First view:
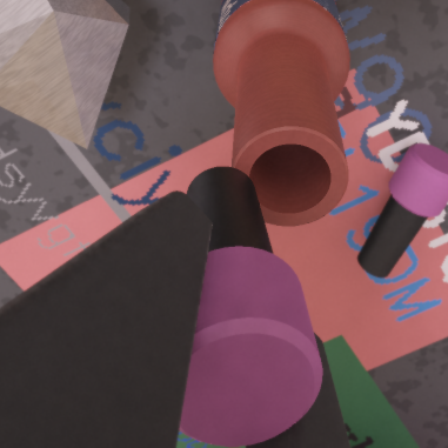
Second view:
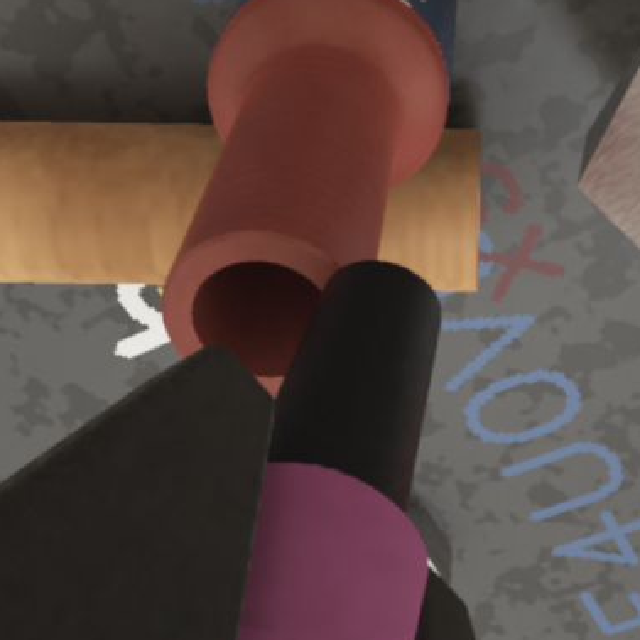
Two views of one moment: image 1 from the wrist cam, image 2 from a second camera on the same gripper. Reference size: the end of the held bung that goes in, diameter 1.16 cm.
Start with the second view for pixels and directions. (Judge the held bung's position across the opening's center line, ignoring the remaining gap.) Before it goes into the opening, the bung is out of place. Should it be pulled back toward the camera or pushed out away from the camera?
Pushed out
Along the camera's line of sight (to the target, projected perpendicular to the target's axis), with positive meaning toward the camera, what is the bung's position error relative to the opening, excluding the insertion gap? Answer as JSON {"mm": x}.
{"mm": 4.3}
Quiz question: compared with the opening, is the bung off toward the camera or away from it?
Toward it
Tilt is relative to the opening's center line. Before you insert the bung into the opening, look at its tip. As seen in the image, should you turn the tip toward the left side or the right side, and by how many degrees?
The left side, 5 degrees
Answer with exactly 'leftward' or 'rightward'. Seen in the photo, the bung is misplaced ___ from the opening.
rightward
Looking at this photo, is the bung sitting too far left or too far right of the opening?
It's sitting too far right.
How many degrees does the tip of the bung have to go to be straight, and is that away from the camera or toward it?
5°, away from the camera
